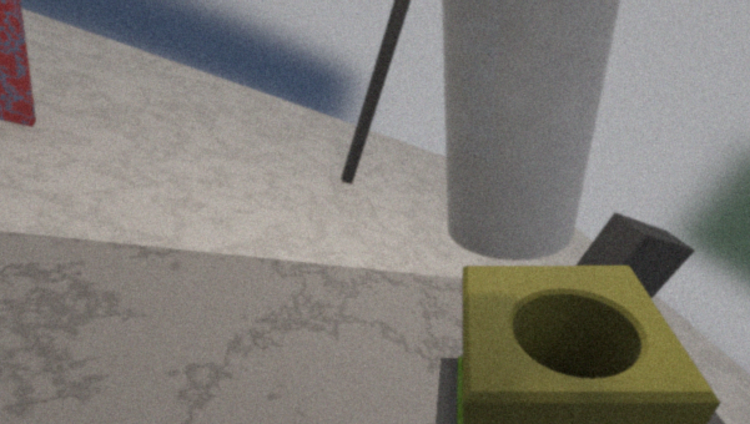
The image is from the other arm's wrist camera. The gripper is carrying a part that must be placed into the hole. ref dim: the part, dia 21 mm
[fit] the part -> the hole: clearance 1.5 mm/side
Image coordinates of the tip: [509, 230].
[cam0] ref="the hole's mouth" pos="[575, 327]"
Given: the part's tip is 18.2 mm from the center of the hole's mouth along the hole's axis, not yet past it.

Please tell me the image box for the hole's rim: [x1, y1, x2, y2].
[512, 290, 643, 374]
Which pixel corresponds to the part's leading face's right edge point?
[572, 237]
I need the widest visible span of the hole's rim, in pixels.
132 px
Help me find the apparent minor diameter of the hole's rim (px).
80 px
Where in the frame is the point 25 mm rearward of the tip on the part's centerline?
[524, 54]
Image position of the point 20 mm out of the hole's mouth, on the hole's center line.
[599, 232]
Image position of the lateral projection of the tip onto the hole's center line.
[596, 241]
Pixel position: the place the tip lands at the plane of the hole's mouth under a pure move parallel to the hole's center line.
[502, 313]
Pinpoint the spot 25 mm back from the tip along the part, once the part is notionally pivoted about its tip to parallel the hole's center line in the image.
[524, 54]
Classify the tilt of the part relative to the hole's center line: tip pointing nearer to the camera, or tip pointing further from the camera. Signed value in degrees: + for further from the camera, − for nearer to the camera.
0
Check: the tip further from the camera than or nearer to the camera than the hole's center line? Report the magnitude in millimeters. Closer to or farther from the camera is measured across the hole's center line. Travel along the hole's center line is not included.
Further, 0.6 mm
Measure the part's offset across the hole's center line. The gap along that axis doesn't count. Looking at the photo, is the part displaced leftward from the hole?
Yes
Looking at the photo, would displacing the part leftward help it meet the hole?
No
